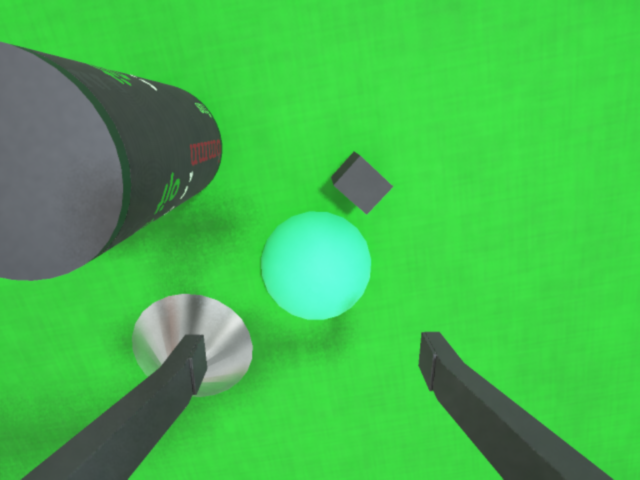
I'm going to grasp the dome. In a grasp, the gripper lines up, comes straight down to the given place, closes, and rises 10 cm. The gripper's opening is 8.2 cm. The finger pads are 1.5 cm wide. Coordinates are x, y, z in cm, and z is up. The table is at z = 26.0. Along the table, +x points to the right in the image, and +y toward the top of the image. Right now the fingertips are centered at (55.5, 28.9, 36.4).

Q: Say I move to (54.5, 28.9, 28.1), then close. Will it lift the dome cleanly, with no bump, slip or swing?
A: No
